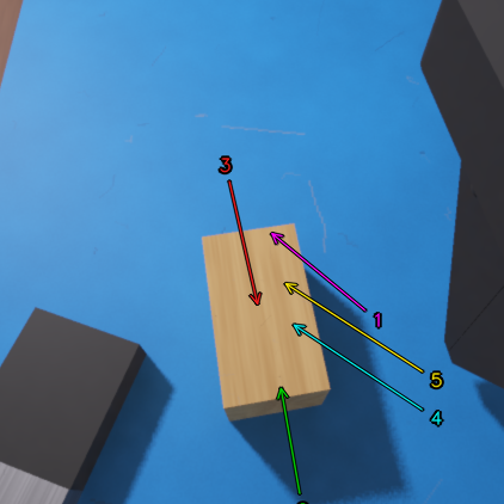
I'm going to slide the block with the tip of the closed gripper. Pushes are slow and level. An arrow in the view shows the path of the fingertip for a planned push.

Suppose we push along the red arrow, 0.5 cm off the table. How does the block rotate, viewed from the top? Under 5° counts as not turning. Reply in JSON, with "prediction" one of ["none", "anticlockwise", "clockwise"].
{"prediction": "none"}
